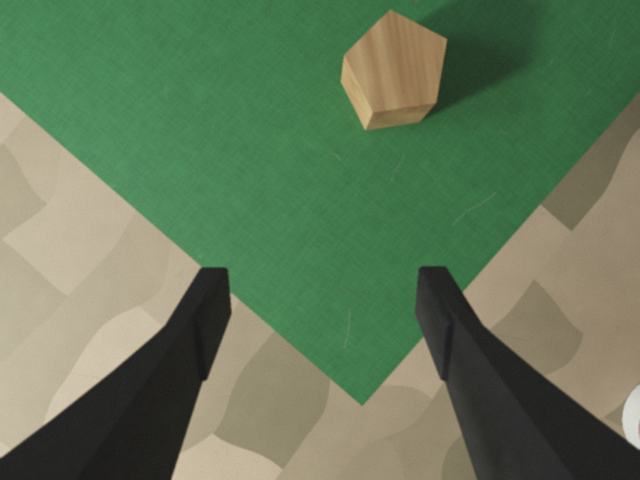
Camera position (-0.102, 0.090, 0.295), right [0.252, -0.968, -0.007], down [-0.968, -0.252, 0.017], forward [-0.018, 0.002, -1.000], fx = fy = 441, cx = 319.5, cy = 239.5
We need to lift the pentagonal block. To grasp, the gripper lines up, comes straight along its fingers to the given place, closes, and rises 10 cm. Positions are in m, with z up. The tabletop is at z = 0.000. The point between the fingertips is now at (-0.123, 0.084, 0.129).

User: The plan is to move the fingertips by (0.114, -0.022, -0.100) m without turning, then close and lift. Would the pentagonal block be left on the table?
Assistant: No.

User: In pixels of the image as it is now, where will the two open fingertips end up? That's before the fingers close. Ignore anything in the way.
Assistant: (348, 95) and (465, 94)

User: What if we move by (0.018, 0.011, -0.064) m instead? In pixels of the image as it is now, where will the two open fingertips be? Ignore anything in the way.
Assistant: (244, 236) and (378, 235)

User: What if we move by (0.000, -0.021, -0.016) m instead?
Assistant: (287, 299) and (456, 298)

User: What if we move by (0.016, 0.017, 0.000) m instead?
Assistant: (197, 240) and (383, 239)

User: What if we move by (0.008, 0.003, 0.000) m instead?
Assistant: (227, 267) and (413, 267)

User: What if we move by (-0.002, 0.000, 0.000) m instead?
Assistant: (229, 297) and (414, 296)

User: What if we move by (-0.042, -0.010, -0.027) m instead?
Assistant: (240, 382) and (399, 382)

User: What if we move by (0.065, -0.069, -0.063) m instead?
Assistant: (415, 188) and (551, 188)

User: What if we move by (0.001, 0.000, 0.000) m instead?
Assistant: (231, 288) and (416, 288)
